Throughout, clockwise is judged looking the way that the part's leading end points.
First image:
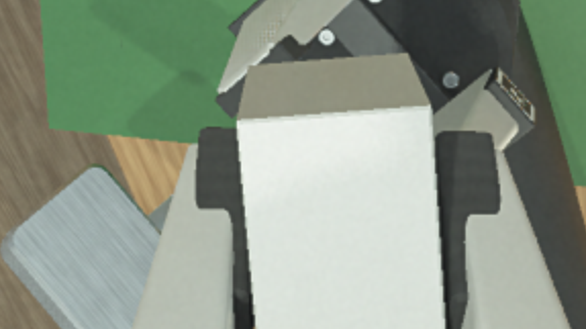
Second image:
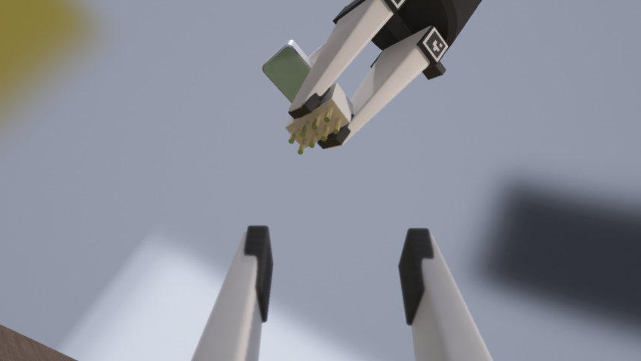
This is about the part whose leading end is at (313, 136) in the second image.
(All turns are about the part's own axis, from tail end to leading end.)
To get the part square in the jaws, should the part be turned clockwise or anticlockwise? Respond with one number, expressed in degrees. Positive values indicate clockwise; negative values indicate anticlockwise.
+5
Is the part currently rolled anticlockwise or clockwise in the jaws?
anticlockwise
